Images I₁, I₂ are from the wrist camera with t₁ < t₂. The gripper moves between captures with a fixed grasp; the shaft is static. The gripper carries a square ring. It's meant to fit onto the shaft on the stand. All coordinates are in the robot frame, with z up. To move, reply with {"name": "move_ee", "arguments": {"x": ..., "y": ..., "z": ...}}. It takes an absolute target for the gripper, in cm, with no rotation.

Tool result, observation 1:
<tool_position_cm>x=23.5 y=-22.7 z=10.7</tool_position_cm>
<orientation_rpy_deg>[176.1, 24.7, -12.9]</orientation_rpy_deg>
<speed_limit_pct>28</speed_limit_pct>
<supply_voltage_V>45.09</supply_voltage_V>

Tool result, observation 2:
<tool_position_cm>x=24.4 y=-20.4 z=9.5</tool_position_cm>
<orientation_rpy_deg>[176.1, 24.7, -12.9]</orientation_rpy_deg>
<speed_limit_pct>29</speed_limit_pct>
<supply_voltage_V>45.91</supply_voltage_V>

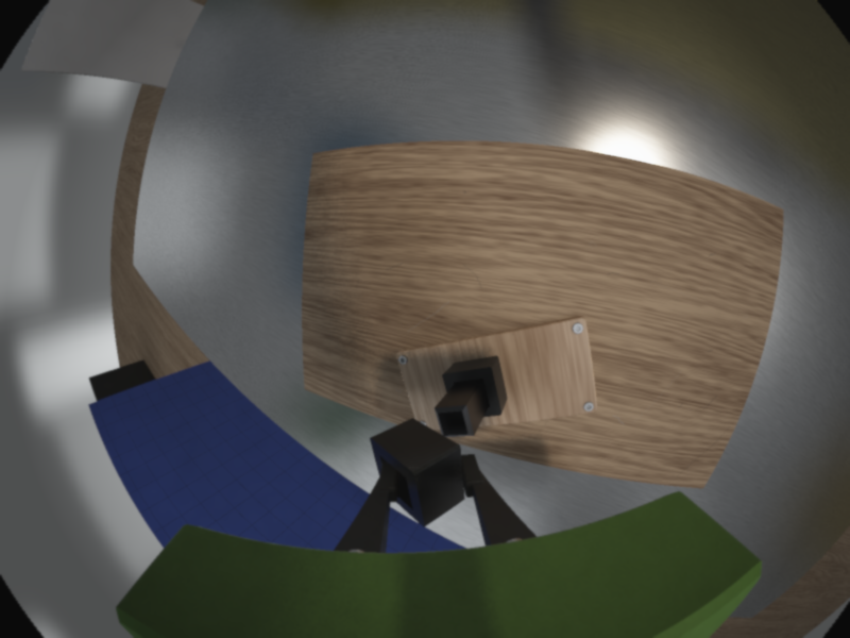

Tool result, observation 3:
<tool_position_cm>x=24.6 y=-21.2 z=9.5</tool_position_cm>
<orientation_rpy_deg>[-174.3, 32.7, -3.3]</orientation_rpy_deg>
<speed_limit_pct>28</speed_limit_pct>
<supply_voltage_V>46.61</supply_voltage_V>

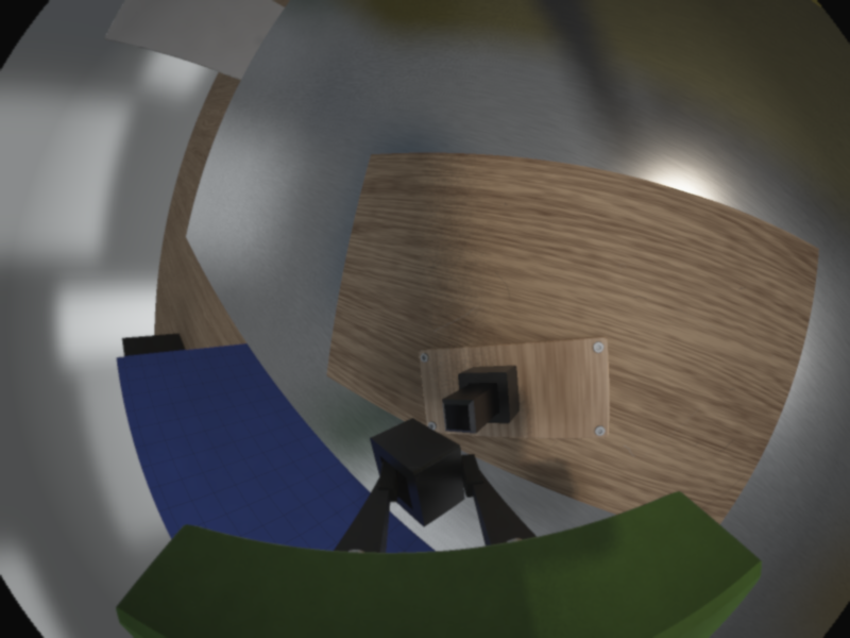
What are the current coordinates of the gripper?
x=24.6 y=-21.2 z=9.5
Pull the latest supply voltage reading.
46.61 V
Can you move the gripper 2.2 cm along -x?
{"name": "move_ee", "arguments": {"x": 22.4, "y": -21.2, "z": 9.5}}
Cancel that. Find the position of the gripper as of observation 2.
x=24.4 y=-20.4 z=9.5
